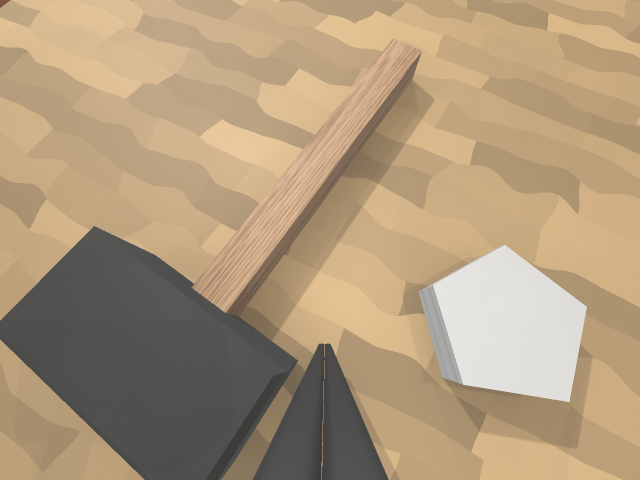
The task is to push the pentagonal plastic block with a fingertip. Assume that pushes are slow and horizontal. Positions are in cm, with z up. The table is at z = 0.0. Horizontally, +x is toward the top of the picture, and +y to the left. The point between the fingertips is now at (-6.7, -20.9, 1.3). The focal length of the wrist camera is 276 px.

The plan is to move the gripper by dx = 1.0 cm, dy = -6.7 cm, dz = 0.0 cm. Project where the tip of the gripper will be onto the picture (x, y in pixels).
(460, 331)

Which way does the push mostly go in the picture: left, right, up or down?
right

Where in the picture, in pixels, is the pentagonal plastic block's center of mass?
(496, 321)

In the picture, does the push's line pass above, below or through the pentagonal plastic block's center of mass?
Through it

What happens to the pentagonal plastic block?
It slides along with almost no turn.
